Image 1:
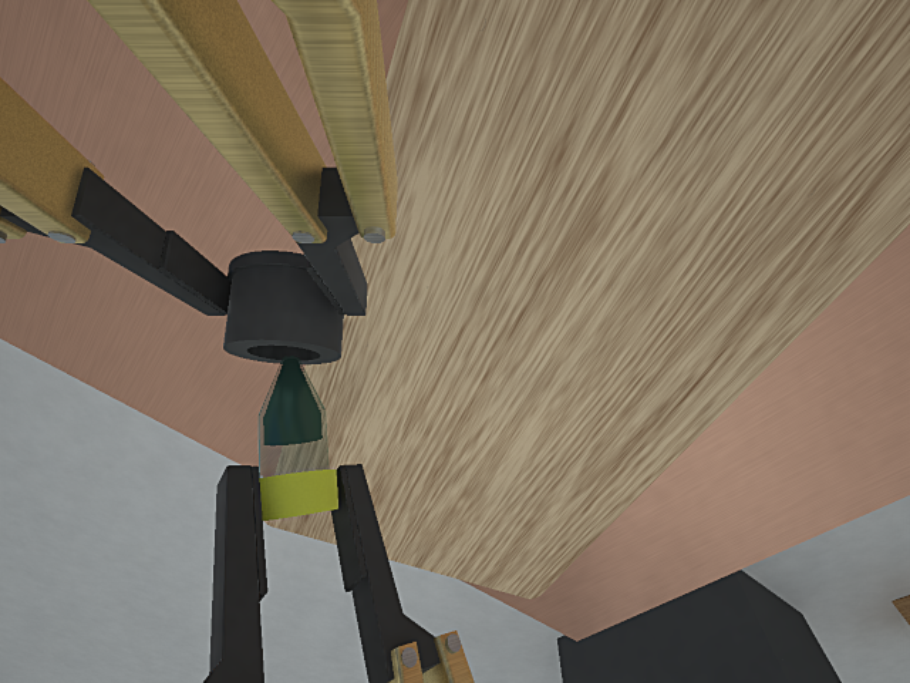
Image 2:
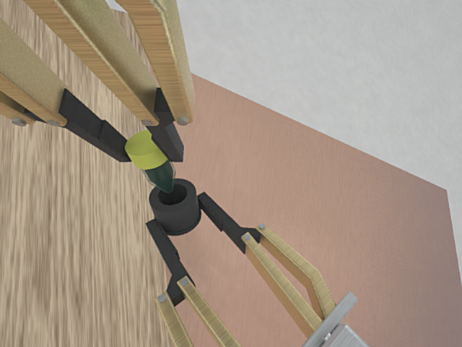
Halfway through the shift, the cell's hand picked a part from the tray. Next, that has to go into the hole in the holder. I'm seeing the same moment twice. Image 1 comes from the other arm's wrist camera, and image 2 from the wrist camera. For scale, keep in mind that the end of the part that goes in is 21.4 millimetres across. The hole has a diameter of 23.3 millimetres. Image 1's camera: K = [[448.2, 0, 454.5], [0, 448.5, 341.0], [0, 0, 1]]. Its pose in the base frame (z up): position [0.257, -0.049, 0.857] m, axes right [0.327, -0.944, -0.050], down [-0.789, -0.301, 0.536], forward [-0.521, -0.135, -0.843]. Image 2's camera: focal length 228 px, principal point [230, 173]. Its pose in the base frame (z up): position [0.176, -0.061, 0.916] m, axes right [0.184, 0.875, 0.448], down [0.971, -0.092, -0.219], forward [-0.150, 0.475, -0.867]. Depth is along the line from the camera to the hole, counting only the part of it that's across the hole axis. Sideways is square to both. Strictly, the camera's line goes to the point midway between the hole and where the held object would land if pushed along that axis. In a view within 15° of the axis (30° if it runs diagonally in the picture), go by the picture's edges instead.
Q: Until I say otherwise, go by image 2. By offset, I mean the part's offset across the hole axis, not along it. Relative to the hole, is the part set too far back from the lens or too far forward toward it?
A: Too far back from the lens, 4.3 mm.
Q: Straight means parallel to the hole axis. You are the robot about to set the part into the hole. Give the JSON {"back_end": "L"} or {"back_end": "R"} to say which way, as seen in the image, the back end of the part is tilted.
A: {"back_end": "L"}
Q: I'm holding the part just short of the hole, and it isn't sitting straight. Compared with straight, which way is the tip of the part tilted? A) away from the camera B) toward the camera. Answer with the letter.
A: A
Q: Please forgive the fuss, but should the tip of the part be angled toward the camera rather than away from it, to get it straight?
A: Yes
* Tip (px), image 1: [290, 358]
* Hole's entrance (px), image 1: [284, 353]
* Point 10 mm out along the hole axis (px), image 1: [281, 383]
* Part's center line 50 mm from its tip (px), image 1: [296, 510]
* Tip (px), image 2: [169, 190]
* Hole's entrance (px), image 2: [172, 194]
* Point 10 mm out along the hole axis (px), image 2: [170, 185]
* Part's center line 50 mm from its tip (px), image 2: [145, 143]
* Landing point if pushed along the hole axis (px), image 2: [169, 191]
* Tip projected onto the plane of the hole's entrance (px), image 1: [290, 356]
